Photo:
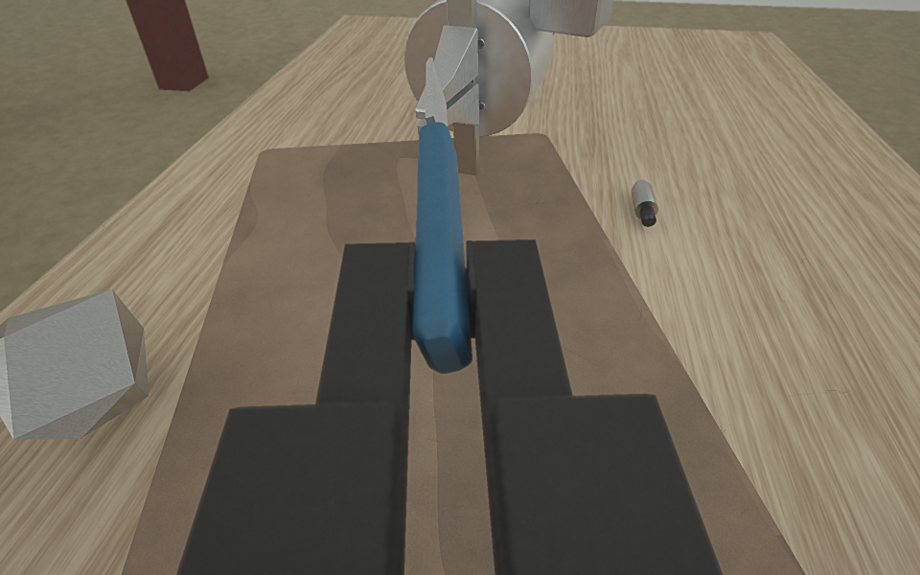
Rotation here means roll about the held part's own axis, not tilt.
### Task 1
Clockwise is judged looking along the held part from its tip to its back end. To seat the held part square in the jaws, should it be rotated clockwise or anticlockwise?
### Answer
anticlockwise

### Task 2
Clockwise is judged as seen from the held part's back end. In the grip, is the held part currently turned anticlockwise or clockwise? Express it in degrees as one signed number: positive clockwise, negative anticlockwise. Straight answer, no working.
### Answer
-16

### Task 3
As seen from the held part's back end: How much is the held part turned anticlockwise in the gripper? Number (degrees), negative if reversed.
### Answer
16

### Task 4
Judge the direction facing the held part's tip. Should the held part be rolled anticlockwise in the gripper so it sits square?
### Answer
yes
